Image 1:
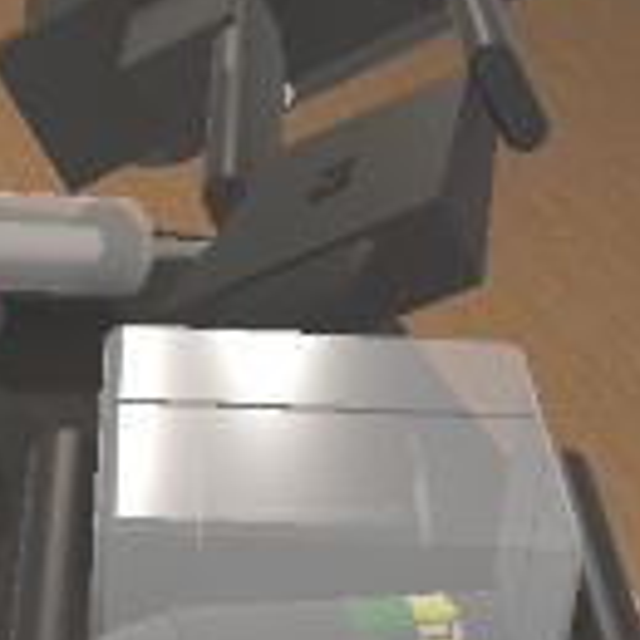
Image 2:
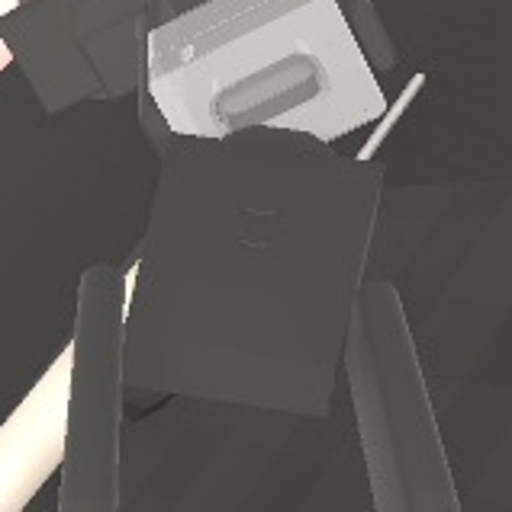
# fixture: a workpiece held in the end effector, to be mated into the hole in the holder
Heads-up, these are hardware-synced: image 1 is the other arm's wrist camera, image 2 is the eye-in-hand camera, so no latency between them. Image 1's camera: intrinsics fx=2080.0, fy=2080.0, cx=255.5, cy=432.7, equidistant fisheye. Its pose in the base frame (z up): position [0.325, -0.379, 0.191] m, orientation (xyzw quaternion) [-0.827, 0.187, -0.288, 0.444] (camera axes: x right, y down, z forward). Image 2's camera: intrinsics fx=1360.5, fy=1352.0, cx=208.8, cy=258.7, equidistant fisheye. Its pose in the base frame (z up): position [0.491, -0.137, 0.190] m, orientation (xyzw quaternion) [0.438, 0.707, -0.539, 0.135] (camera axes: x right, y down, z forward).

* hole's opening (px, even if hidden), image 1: [306, 460]
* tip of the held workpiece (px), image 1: [294, 347]
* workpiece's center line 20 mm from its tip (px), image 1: [339, 245]
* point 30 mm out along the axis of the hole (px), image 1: [285, 271]
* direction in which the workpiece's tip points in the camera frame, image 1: [-0.21, 0.46, -0.86]
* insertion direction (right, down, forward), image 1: [0.04, 0.49, -0.87]
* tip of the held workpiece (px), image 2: [282, 140]
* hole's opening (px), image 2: [269, 97]
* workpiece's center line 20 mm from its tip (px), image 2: [262, 224]
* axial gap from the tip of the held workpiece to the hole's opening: 16.5 mm
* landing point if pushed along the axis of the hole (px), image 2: [269, 97]
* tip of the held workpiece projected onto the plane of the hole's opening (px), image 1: [306, 460]
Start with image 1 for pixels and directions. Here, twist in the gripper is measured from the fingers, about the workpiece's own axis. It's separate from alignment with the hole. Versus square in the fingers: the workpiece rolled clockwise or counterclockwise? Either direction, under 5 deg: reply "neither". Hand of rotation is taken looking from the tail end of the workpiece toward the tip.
neither
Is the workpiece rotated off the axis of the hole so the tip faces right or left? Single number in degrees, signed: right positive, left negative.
-14
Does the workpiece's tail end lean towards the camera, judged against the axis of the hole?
no
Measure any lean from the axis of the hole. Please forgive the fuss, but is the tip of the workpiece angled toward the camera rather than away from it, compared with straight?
Yes
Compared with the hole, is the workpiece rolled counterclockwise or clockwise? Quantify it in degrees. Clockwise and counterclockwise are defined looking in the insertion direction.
32 deg clockwise
